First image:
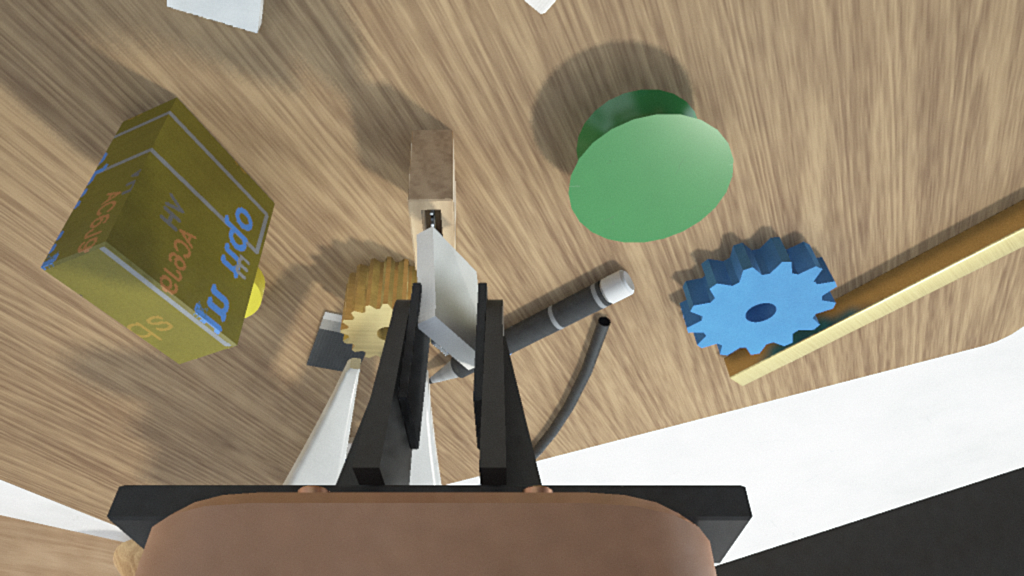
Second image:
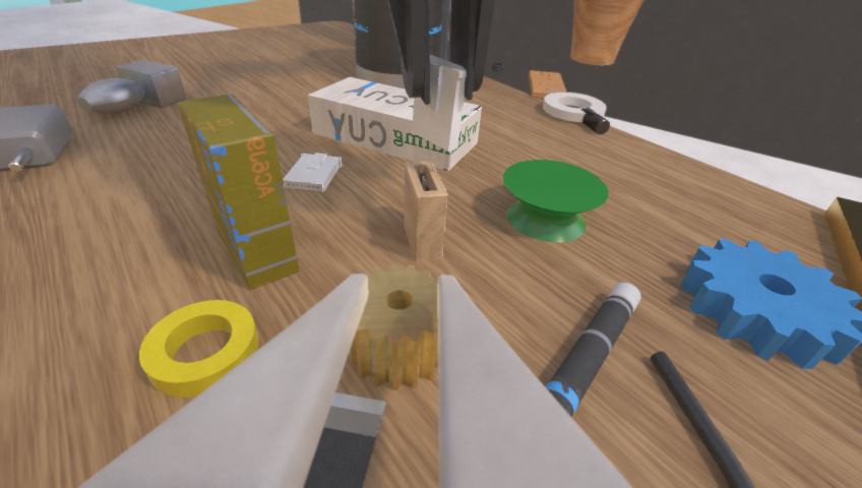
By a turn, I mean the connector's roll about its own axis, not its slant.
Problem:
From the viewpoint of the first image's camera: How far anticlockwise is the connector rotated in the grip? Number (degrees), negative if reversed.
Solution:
+29
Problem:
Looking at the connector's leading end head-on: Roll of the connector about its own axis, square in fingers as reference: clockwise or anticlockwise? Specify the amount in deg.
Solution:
clockwise, 29°
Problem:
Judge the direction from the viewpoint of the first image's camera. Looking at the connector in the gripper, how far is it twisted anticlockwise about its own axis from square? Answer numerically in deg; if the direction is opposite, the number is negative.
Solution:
+29
